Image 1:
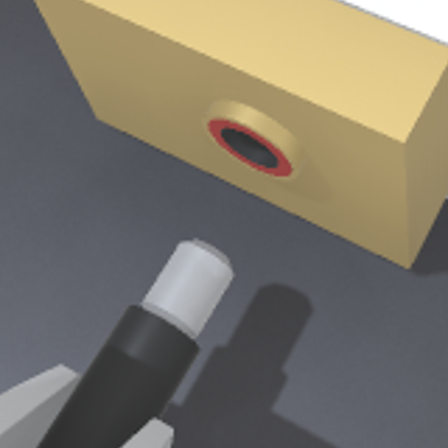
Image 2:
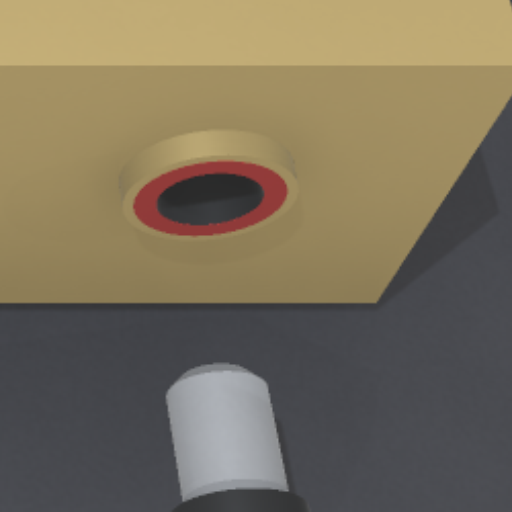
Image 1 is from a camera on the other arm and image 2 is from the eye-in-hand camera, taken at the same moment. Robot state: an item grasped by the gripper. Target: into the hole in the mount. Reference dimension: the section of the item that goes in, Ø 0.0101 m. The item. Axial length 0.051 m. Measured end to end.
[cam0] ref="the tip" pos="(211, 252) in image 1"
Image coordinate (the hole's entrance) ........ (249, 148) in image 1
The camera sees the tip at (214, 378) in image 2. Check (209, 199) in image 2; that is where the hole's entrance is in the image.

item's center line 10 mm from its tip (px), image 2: (231, 473)
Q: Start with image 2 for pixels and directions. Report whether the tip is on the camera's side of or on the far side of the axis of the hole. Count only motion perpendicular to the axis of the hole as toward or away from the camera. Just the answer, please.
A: far side
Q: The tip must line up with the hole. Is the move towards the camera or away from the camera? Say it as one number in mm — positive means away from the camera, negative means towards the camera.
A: -9.8
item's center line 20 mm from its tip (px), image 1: (142, 363)
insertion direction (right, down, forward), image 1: [0.47, -0.75, 0.46]
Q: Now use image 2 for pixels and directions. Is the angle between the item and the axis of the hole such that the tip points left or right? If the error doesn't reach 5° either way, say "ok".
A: ok
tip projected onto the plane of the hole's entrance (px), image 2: (191, 246)
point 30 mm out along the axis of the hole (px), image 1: (146, 313)
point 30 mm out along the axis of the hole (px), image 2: (262, 487)
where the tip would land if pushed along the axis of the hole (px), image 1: (258, 175)
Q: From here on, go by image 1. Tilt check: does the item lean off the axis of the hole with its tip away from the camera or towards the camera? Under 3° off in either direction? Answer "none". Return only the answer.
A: none
